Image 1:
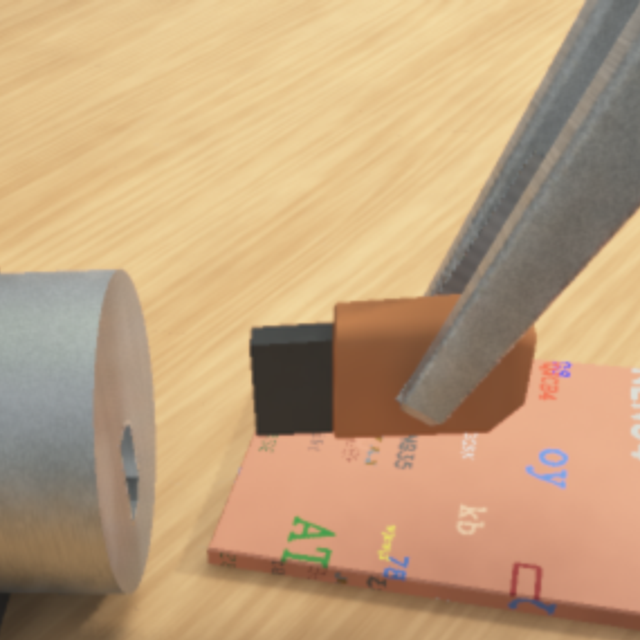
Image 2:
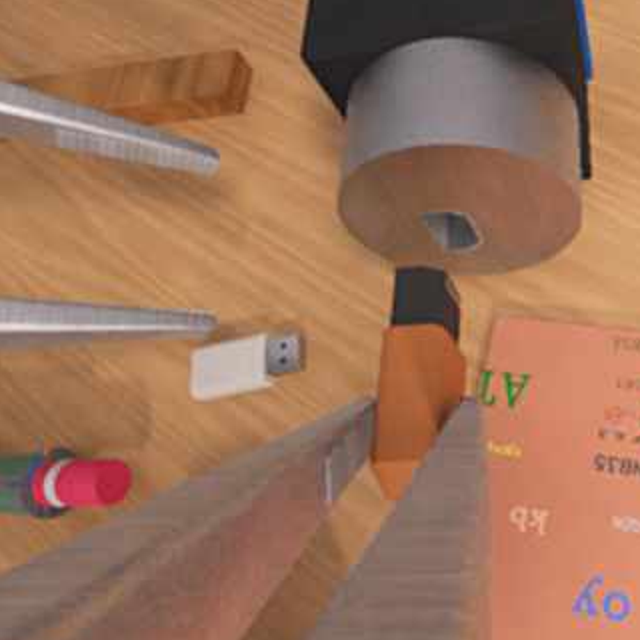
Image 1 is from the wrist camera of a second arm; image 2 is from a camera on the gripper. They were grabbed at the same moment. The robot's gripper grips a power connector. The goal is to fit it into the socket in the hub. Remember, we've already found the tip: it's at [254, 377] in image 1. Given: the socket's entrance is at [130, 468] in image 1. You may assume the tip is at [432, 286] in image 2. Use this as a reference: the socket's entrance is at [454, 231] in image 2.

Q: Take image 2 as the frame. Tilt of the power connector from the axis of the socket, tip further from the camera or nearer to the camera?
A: Further
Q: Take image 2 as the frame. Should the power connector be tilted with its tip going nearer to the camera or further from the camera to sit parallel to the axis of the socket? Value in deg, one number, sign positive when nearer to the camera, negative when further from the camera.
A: 2.3
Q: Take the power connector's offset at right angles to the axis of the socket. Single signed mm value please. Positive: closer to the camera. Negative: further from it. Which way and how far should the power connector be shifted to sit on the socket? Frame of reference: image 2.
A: -20.2
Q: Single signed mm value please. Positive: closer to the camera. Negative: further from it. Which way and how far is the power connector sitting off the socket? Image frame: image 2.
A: 20.2
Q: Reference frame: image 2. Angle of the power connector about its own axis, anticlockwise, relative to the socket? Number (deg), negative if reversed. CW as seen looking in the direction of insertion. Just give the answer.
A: -2.1
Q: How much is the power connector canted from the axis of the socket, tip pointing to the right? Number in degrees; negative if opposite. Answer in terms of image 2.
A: 1.1
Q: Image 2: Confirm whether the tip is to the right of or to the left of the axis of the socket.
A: Left
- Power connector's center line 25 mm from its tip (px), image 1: [384, 370]
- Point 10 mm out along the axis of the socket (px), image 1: [176, 468]
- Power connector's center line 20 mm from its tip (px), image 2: [426, 363]
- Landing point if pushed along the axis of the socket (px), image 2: [437, 189]
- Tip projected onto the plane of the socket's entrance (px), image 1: [118, 379]
